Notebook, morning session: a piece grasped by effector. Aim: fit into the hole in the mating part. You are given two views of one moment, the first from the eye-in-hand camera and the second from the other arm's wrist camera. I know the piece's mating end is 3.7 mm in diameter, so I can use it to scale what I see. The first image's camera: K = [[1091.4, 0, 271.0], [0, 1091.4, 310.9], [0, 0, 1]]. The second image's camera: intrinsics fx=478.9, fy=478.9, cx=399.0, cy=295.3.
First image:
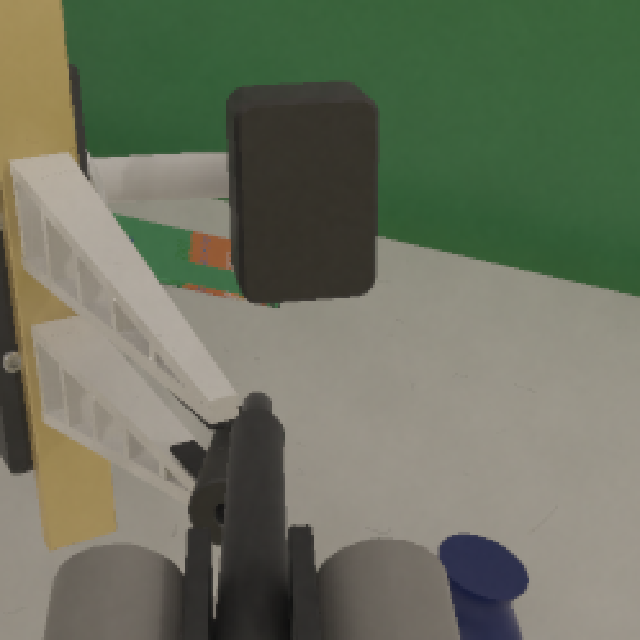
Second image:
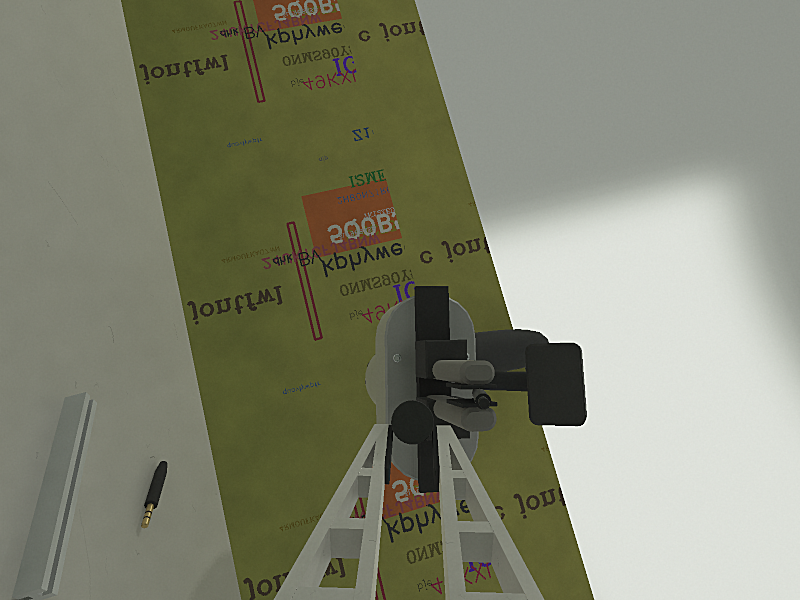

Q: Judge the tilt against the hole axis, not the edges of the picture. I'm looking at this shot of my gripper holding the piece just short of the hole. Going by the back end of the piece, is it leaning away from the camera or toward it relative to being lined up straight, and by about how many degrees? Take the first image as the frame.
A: Toward the camera, 8°
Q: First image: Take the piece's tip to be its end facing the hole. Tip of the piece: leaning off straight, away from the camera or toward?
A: Away
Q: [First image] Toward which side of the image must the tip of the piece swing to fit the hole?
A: Right
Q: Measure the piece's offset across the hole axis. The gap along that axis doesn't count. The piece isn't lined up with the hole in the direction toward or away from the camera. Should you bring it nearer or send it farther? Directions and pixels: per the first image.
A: Farther
